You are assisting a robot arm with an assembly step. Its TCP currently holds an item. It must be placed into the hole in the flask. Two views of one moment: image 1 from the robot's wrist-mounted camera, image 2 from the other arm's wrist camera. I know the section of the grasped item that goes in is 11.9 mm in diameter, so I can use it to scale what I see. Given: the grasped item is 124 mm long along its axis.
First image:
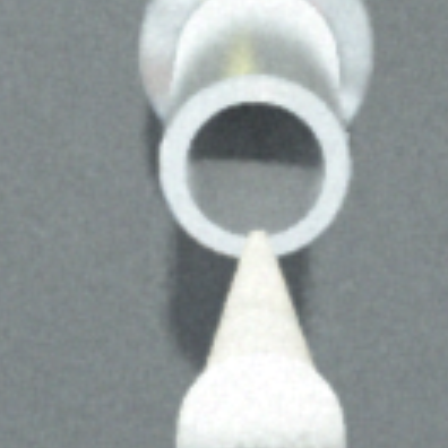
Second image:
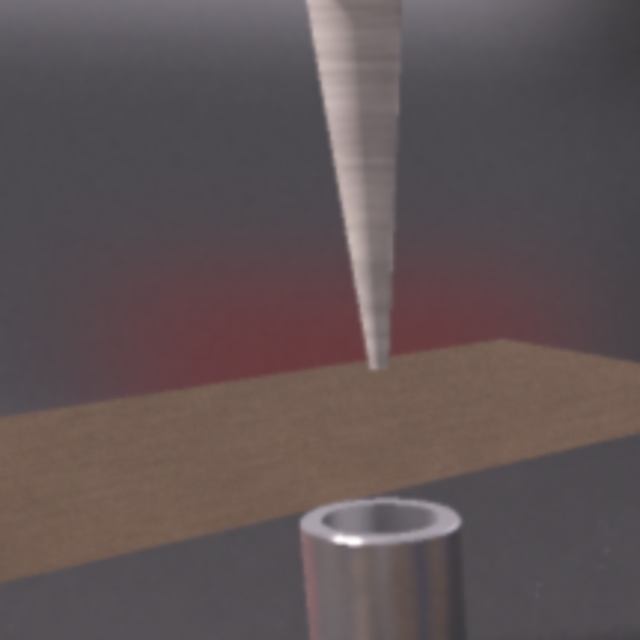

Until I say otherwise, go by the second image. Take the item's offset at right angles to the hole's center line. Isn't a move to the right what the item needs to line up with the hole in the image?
No
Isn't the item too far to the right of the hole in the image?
Yes
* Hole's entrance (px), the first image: x=255, y=170
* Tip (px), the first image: x=257, y=240
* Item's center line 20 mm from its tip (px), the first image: x=259, y=311
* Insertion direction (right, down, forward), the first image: [-0.01, -0.45, 0.90]
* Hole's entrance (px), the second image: x=381, y=518
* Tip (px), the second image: x=379, y=368
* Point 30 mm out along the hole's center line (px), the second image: x=366, y=296
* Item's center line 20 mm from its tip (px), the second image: x=368, y=210
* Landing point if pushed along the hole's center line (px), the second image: x=389, y=517
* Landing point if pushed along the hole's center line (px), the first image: x=258, y=180
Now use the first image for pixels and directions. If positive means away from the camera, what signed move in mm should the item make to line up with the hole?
-1 mm
